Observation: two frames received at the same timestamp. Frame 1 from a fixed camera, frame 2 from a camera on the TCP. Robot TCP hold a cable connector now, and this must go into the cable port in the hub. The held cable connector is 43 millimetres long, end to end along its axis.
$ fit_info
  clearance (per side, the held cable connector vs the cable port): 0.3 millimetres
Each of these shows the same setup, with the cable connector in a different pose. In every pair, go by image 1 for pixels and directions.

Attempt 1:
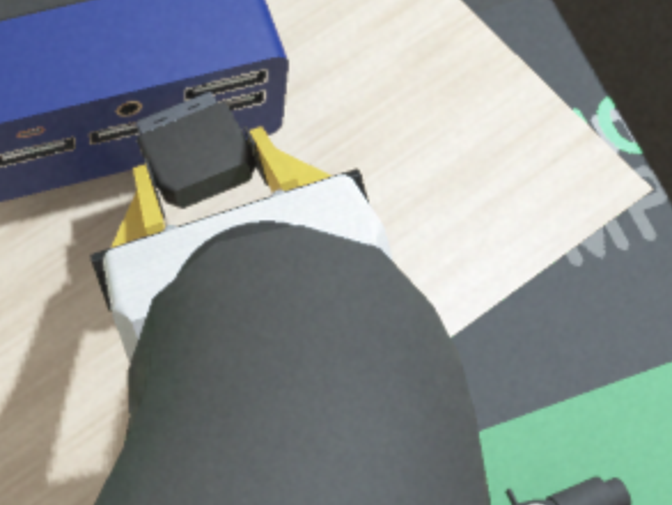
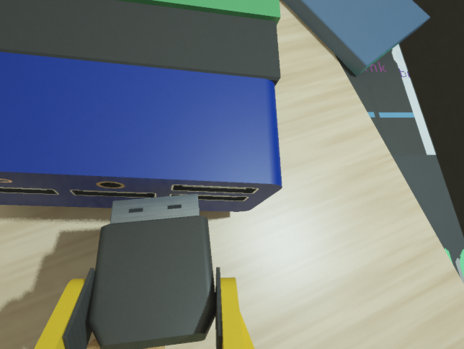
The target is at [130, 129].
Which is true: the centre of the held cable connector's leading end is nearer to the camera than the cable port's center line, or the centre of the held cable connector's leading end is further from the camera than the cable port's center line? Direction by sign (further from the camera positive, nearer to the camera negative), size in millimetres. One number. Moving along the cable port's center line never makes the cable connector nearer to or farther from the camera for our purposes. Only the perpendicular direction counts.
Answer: -9.0

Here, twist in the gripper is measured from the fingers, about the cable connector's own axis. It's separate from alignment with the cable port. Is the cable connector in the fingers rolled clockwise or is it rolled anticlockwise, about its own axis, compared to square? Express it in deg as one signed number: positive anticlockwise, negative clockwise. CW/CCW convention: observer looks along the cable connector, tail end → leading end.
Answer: 0.9

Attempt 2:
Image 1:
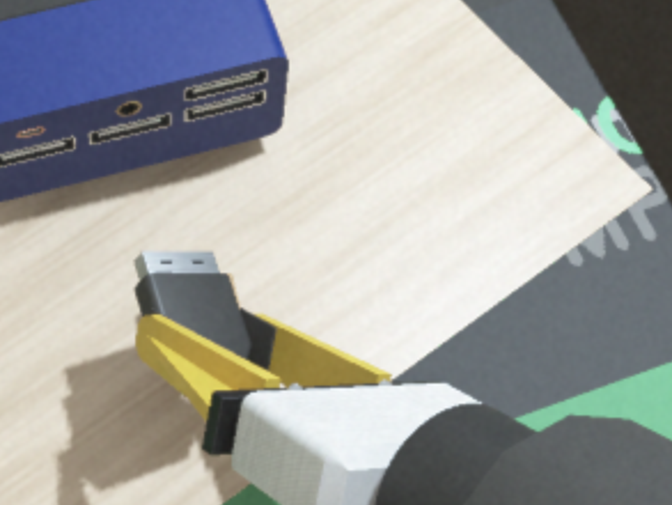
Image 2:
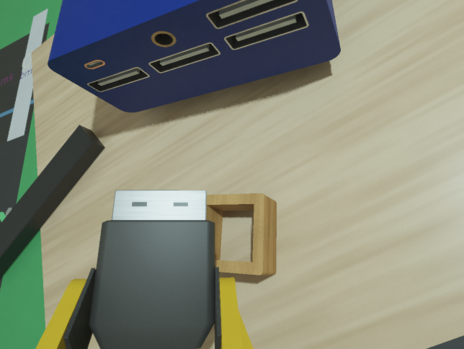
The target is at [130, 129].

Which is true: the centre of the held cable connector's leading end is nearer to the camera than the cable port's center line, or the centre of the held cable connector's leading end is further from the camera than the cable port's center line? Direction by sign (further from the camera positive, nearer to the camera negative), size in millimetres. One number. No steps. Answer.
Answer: -9.1

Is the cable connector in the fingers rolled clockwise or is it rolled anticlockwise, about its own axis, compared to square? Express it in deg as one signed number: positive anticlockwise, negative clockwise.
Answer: 0.0

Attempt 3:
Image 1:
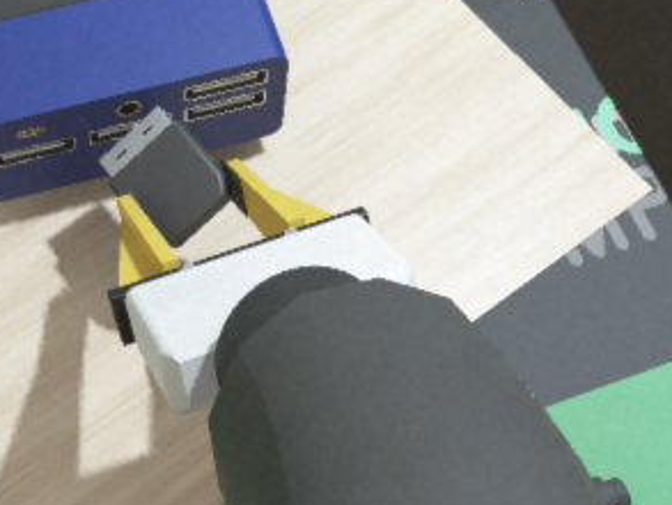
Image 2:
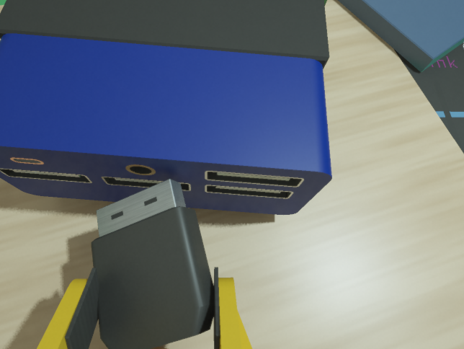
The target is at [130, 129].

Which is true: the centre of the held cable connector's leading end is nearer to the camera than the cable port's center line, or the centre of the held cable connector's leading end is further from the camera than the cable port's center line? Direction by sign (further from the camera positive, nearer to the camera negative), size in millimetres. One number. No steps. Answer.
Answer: -6.3

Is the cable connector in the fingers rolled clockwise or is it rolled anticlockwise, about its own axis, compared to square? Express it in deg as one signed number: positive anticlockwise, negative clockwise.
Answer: 25.8

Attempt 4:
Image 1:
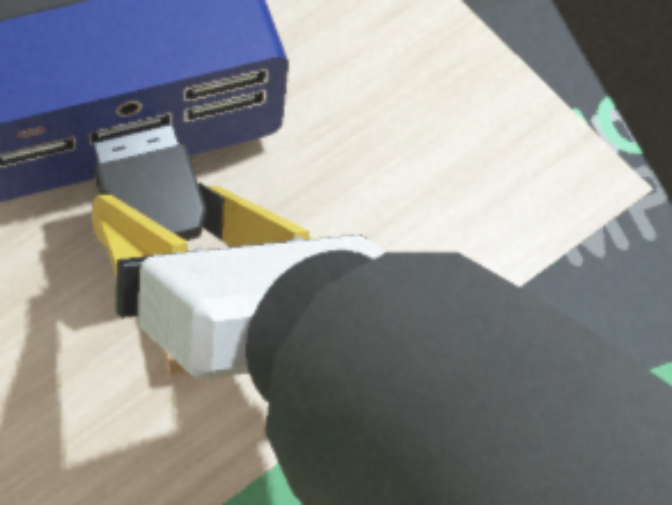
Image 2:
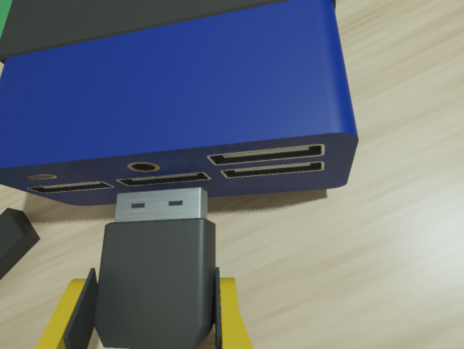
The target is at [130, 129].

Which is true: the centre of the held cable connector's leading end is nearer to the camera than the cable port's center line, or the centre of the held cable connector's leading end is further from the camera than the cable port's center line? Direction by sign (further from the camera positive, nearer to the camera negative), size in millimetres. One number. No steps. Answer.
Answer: -0.2

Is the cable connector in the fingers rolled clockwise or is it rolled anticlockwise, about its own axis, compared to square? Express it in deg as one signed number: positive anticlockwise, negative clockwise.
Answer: 17.8
